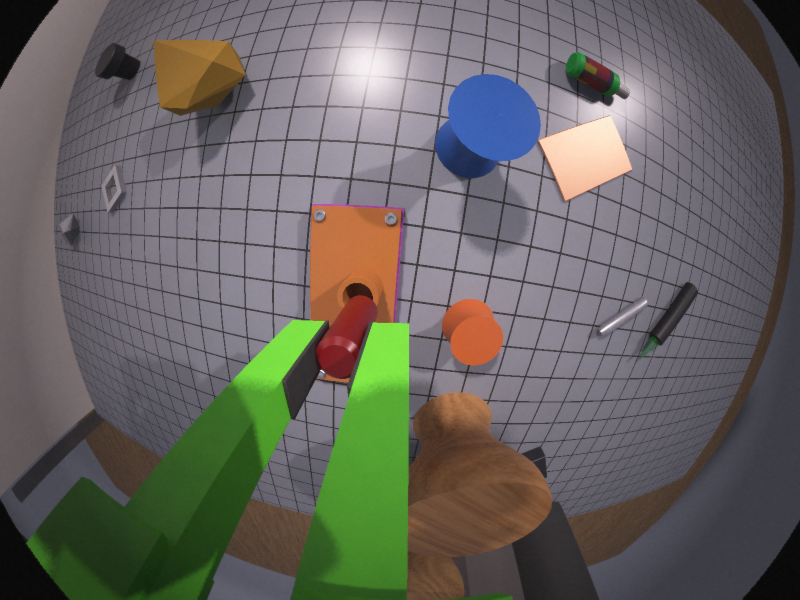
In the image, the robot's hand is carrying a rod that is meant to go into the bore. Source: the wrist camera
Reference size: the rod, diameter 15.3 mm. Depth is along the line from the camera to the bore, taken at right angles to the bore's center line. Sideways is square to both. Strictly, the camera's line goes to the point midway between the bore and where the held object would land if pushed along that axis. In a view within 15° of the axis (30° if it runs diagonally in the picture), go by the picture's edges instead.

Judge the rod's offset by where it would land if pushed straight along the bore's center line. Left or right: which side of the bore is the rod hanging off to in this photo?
right
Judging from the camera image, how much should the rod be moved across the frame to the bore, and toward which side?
4.6 mm toward the left
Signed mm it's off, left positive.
-4.6 mm
